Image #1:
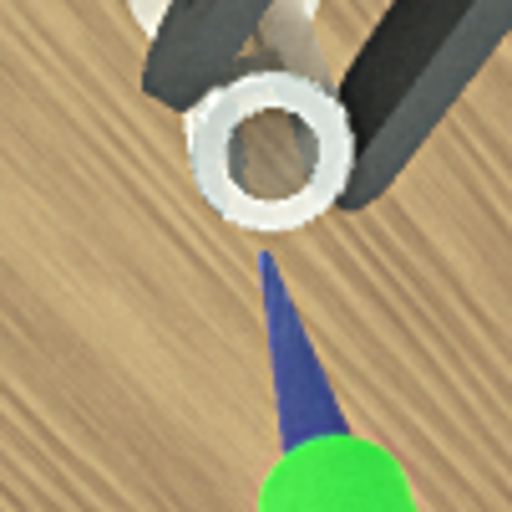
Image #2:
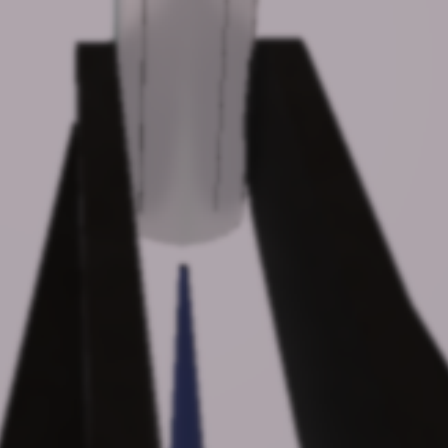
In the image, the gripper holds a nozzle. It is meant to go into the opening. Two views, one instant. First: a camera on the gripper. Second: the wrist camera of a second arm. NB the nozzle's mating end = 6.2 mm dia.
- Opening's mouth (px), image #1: x=272, y=154
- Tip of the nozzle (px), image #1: x=265, y=257
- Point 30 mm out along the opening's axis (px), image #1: x=302, y=271
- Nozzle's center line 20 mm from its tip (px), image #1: x=292, y=354
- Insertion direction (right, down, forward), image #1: [-0.05, -0.48, 0.87]
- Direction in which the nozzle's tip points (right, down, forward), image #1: [-0.08, -0.52, 0.85]
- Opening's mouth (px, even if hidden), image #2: x=177, y=210
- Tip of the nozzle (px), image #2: x=183, y=266
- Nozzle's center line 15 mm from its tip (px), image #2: x=185, y=364
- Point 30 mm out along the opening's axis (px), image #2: x=170, y=417
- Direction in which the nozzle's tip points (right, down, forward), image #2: [-0.06, -0.89, -0.45]
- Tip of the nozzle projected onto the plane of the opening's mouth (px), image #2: x=186, y=185
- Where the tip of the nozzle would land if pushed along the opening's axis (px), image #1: x=255, y=213
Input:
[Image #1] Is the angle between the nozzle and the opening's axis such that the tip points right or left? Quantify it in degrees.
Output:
1 deg left
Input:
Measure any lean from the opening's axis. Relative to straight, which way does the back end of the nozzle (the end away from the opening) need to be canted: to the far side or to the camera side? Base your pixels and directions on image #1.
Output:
Camera side
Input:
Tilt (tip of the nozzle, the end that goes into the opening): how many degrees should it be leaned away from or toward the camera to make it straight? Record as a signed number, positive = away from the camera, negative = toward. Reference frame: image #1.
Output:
3°
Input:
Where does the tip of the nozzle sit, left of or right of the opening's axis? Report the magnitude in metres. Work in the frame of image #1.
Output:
0.0028 m left
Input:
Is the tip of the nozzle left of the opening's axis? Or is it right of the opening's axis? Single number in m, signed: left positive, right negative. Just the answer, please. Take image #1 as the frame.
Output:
0.0028
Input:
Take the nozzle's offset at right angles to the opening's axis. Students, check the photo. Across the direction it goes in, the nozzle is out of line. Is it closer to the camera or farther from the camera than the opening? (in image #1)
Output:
Farther
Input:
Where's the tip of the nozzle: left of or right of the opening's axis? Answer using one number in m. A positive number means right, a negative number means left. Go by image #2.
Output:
0.0010
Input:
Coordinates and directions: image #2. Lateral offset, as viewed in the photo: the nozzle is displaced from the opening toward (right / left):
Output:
Right
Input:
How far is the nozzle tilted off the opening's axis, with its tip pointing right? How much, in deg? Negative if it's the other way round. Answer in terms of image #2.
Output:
-3
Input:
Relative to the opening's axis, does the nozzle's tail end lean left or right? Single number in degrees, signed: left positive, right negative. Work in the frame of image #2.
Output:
-3
